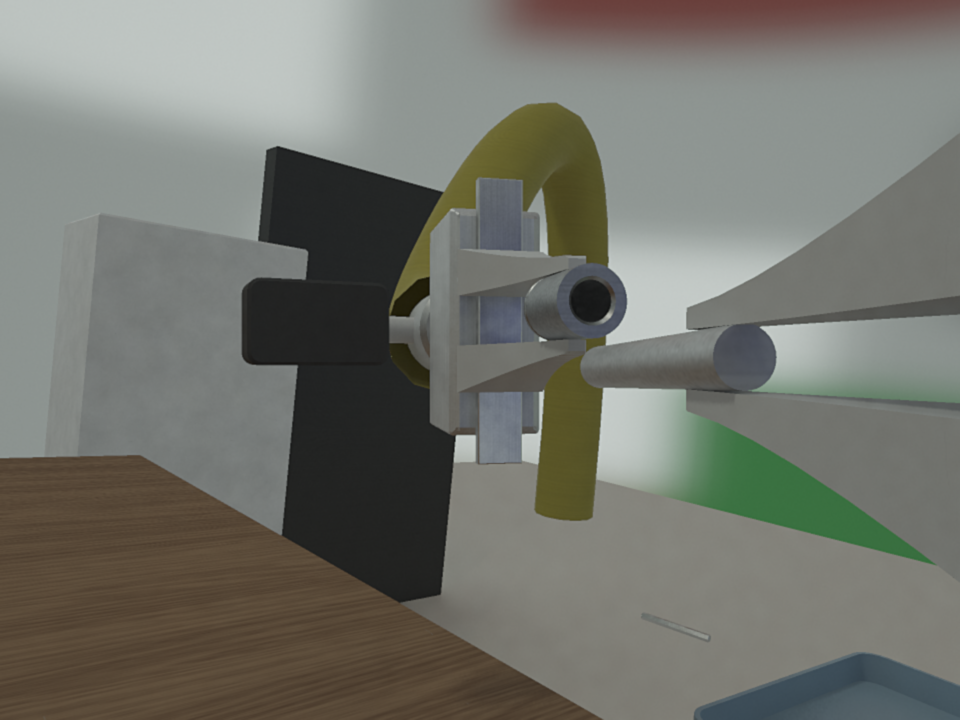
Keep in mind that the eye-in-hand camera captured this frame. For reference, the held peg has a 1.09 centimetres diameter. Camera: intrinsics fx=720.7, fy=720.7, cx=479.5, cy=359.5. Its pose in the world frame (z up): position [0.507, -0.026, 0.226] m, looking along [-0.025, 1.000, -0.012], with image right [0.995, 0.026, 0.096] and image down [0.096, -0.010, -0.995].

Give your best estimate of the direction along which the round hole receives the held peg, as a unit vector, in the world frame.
[-0.24, 0.97, -0.03]
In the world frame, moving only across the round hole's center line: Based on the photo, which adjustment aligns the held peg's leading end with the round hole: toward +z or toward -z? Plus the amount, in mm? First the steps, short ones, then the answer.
Move toward the bottom of the picture ≈ -17.8 mm, along [0.19, 0.01, -0.98]
Move away from the viewer ≈ 0.1 mm, along [0.95, 0.24, 0.19]
z: -17.8 × -0.98 + 0.1 × 0.19 = 17.5 mm
=> +z, 17.5 mm
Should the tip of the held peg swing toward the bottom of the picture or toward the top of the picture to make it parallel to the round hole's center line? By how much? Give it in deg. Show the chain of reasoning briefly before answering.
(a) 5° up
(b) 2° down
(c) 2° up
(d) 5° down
Tip at (600, 367)
50 mm back along its center line: (679, 361)
If it were straight, that would be at (697, 369)
The difference has a component of 9.6 px toward the top of the picture
At about 5.09 px/mm, that's 9.6 / 5.09 = 1.9 mm
Its tail end leans asin(1.9 / 50) = 2° that way, so its tip points toward the bottom of the picture
=> c
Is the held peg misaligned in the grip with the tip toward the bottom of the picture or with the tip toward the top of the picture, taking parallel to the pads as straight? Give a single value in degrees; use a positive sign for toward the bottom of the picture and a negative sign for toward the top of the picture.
+2
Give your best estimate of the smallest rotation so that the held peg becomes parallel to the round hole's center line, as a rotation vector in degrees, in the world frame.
[1, 0, 4]
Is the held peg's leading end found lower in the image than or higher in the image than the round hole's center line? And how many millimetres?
Lower, 17.8 mm
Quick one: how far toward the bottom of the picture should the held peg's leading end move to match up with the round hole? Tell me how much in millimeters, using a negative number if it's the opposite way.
-17.8
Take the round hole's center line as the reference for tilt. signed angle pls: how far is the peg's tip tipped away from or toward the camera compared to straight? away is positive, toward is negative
+4°
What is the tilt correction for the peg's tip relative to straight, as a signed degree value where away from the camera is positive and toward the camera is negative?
-4°
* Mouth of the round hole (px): (592, 300)
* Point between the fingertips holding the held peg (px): (698, 359)
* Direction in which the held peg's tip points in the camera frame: [-0.14, 0.03, 0.99]
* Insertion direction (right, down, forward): [-0.22, 0.00, 0.98]
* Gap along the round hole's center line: 1.5 mm
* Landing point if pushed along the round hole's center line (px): (598, 367)
